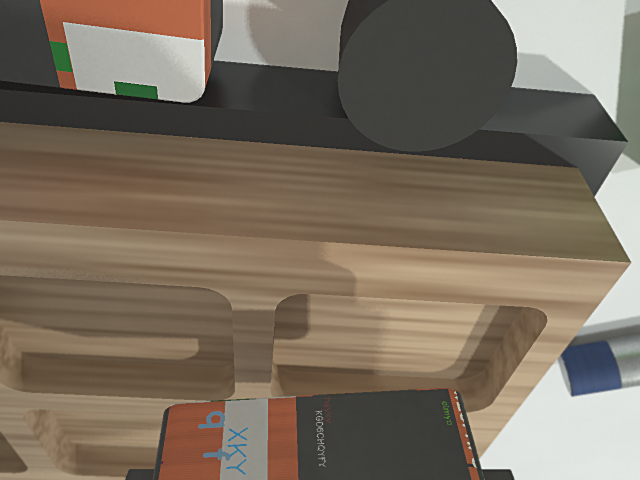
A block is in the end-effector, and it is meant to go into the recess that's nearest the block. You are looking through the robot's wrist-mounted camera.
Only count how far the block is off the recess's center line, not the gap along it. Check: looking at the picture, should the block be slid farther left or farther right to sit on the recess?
Farther right

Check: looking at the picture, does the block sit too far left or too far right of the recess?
Too far left

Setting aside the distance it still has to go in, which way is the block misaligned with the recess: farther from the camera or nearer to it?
Nearer

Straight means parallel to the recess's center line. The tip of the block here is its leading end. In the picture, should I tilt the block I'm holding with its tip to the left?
No

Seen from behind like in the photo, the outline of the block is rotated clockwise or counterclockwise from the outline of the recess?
counterclockwise
